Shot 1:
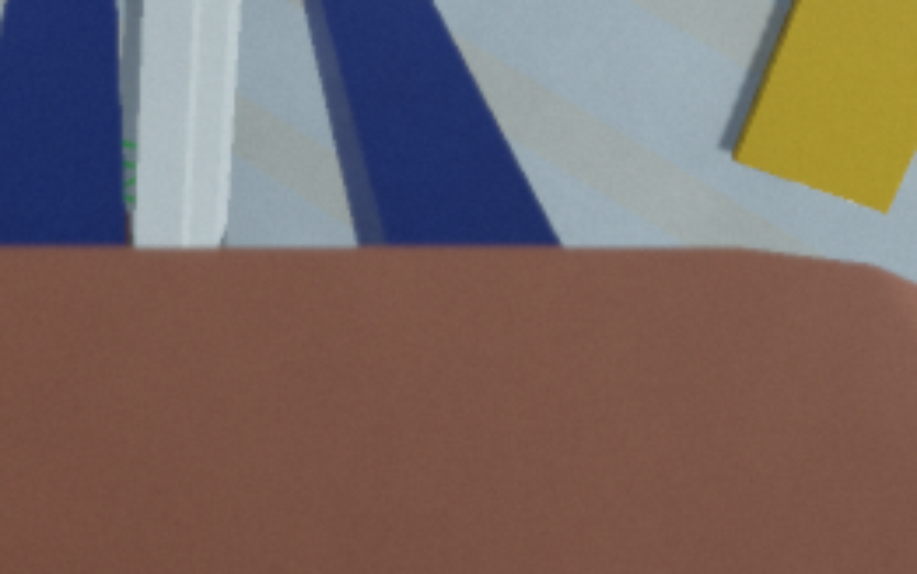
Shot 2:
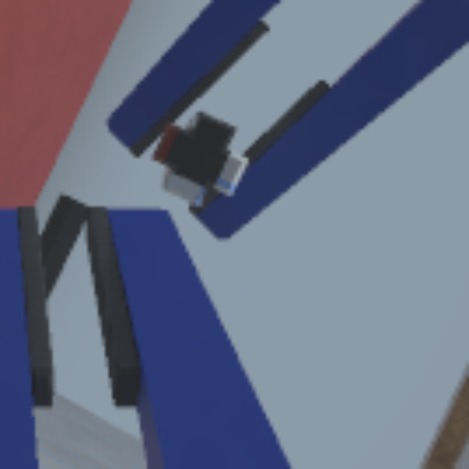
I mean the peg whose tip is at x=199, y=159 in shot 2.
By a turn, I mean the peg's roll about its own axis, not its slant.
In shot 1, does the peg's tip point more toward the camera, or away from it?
away

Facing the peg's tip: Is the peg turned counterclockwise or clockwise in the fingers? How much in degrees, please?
20.2° counterclockwise

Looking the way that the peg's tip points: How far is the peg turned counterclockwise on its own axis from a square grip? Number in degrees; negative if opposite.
-20.2

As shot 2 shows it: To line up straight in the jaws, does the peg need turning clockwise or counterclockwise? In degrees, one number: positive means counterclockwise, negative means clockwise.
-20.2

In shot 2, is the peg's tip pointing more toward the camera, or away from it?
toward

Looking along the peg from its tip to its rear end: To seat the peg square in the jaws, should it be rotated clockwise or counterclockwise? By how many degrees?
20.2° clockwise
